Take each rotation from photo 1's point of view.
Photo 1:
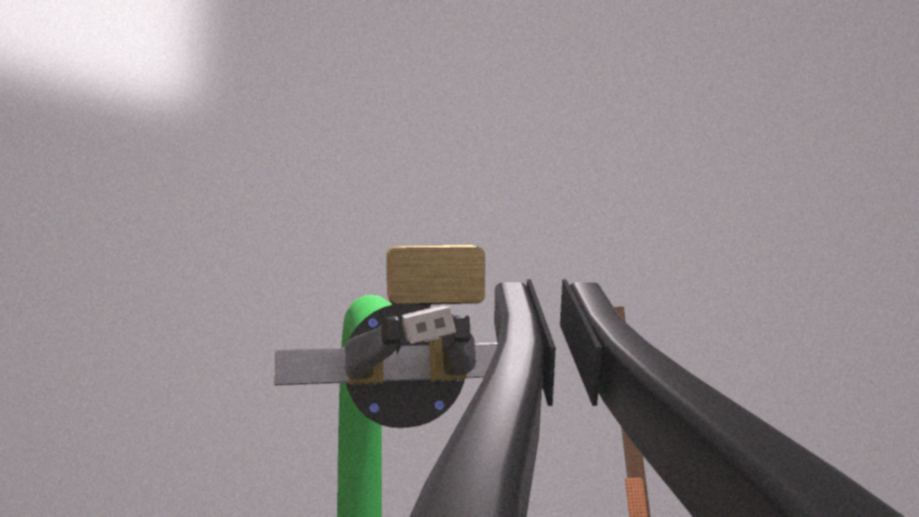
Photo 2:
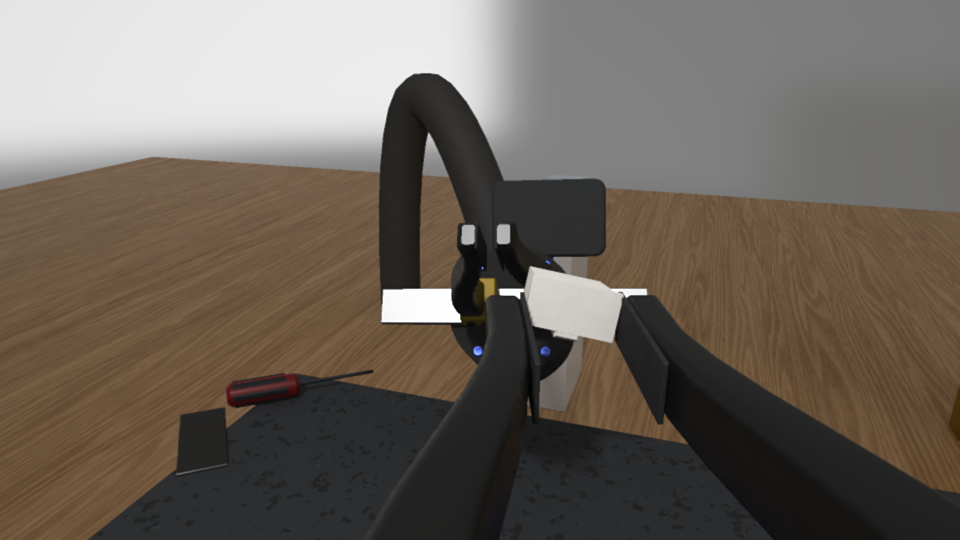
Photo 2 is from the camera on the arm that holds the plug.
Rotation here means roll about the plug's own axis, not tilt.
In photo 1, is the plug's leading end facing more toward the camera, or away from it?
Toward
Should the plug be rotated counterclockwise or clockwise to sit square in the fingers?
Clockwise
